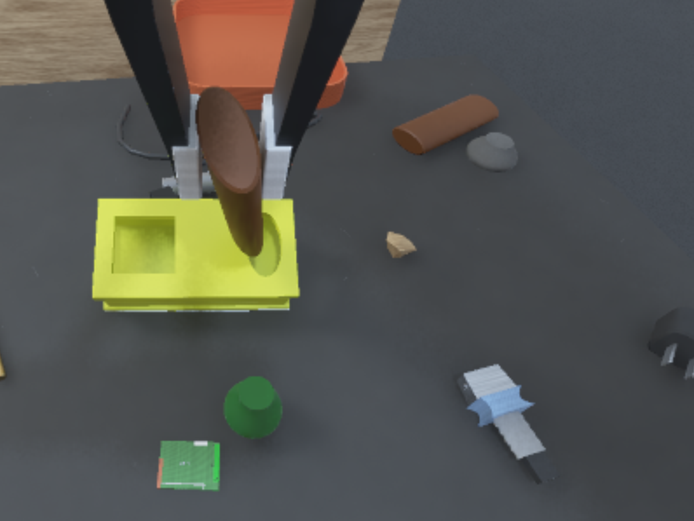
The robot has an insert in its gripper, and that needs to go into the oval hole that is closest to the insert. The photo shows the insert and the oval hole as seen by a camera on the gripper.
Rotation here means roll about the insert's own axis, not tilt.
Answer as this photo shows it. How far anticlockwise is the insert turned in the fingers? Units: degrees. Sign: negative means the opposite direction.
19
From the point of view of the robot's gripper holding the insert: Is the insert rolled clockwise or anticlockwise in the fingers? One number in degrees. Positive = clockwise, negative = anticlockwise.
-19
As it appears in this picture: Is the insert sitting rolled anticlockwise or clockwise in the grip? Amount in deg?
19° anticlockwise
